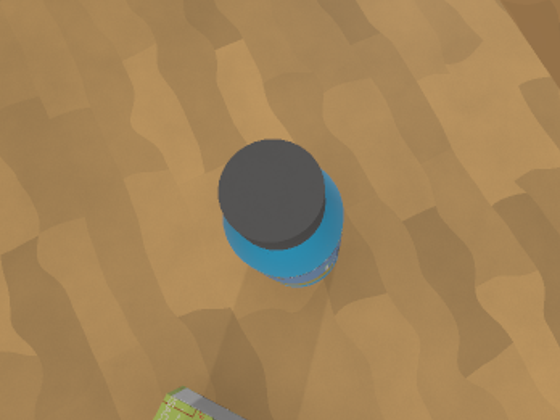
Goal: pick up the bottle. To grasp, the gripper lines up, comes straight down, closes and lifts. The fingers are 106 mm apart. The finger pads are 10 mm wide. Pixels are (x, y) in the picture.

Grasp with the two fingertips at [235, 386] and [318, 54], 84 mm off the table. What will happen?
It's held firmly, and lifts cleanly.
